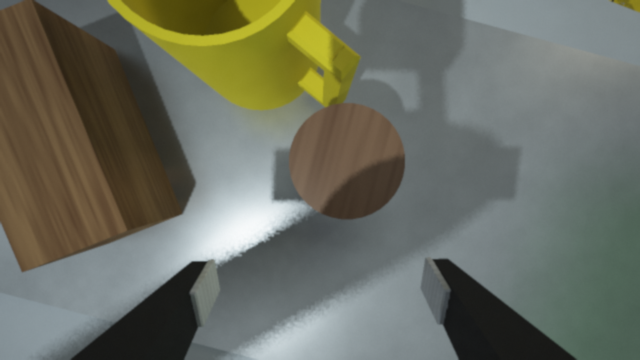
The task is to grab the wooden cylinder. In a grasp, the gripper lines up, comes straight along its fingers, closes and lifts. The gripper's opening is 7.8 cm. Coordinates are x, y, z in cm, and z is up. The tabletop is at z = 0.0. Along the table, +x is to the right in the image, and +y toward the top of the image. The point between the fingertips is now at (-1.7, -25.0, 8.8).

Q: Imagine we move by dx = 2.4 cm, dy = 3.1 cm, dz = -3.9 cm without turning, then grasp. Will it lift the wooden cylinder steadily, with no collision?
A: Yes
